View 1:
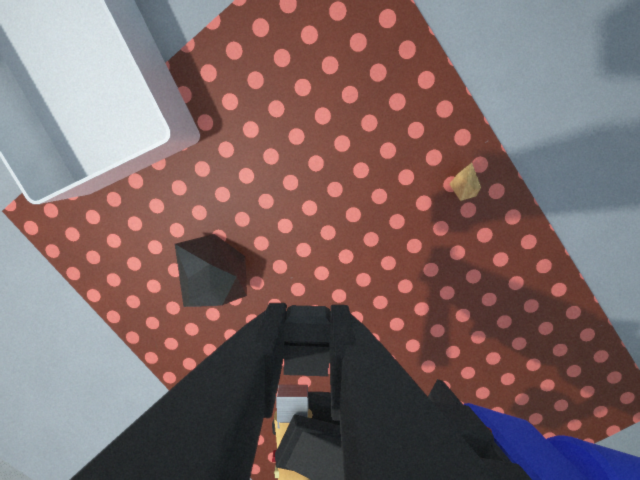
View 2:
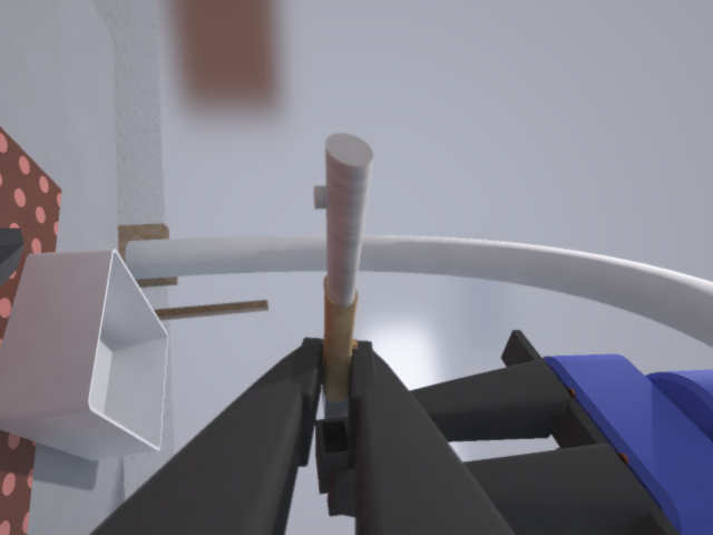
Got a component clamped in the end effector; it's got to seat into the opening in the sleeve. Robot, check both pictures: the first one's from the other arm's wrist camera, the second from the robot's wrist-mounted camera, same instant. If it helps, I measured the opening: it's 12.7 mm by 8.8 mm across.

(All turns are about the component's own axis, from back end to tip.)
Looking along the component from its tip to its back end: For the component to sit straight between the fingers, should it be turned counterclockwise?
yes
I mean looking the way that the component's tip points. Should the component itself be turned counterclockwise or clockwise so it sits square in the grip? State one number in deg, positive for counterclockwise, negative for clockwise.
-11
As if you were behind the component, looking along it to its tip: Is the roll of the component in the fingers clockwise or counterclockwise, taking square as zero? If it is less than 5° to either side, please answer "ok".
counterclockwise
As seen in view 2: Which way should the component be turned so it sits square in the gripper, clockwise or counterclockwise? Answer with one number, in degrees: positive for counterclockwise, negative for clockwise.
-11
